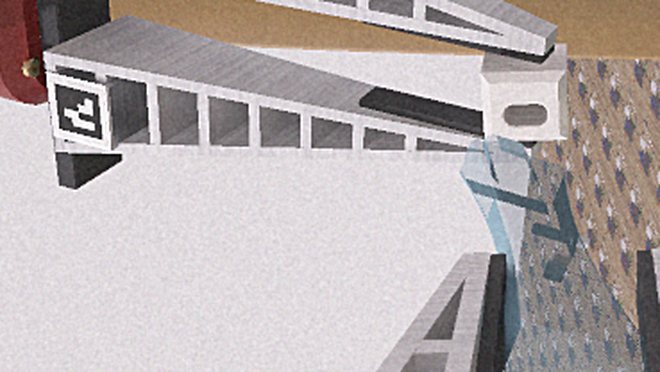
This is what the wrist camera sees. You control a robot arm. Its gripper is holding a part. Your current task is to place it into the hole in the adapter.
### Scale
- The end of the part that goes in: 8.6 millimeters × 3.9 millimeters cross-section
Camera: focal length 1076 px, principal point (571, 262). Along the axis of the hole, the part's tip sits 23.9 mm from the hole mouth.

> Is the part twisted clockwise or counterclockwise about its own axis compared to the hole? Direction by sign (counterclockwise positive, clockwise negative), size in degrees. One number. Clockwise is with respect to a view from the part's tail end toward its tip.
-22.9
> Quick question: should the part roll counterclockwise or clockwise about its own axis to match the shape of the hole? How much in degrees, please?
22.9 deg counterclockwise
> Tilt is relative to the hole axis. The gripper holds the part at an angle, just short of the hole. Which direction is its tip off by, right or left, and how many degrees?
Left, 8.6 degrees
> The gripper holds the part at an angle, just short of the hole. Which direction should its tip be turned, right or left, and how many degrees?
Right, 8.6 degrees
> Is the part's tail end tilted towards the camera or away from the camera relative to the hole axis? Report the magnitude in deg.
6.0 deg towards
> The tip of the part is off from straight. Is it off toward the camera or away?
away
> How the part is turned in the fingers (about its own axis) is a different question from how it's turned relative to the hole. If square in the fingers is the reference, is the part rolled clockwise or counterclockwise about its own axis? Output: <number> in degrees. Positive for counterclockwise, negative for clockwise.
-22.5
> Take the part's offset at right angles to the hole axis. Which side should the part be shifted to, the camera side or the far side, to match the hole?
The far side, 2 mm.
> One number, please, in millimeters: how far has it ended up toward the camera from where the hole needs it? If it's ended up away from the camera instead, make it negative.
+2 mm
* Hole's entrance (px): (525, 115)
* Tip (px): (503, 146)
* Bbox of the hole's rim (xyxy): [503, 104, 548, 127]
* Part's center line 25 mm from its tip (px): (519, 189)
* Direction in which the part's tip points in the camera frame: [-0.17, -0.40, 0.90]
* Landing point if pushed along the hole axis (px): (509, 104)
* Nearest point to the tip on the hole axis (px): (521, 159)
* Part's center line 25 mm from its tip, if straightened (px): (496, 201)
